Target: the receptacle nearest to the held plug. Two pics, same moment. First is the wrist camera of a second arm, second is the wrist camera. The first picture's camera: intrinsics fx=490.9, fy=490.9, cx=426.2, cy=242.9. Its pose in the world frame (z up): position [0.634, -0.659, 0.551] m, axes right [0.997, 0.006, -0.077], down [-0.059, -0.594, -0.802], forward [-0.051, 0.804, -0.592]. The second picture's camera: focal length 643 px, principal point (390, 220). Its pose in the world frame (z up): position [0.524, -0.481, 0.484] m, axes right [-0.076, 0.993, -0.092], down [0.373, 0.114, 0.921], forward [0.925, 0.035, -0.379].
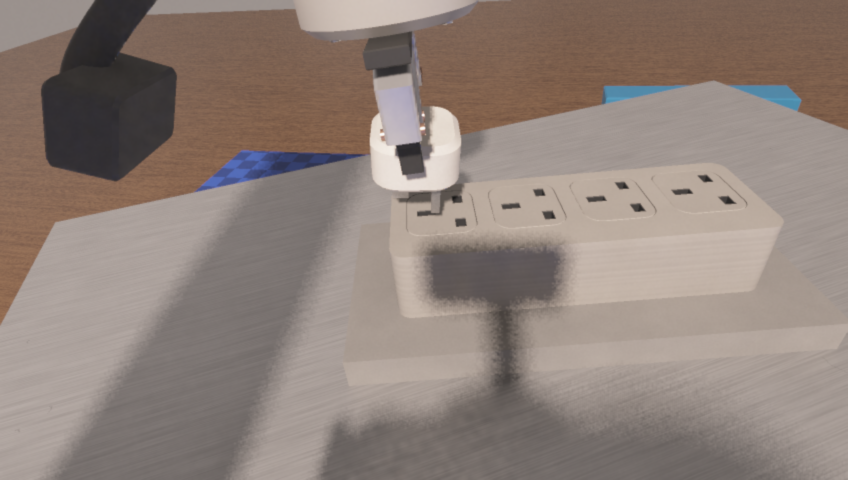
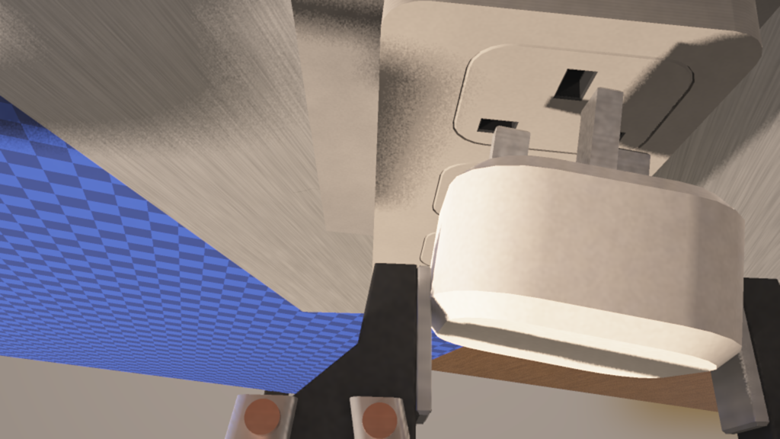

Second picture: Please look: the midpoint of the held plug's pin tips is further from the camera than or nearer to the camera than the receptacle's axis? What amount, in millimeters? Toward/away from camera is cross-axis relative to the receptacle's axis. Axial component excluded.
nearer, 11.4 mm
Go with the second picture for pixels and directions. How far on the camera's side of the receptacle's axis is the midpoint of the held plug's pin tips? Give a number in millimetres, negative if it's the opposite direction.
+11.4
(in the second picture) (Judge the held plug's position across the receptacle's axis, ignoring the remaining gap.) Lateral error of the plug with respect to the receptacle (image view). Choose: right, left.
Right
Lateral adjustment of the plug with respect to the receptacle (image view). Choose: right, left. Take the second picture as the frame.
Left
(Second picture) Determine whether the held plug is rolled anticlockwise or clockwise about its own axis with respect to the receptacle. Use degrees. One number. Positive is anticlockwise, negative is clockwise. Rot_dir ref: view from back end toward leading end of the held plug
0
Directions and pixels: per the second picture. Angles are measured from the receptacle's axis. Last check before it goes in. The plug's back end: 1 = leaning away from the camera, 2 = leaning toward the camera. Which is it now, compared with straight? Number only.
1
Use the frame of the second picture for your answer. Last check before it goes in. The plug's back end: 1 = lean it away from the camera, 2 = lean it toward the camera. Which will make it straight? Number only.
2
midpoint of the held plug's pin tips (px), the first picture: (415, 196)
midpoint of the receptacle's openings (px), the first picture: (440, 211)
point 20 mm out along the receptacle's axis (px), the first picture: (438, 177)
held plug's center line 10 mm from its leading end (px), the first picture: (415, 179)
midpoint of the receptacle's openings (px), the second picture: (563, 107)
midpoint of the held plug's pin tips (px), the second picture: (586, 120)
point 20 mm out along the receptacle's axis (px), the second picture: (564, 201)
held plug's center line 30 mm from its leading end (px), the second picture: (568, 290)
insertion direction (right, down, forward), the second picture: [0.09, -0.92, 0.38]
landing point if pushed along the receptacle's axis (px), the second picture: (585, 70)
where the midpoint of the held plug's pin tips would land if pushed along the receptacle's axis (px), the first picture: (417, 213)
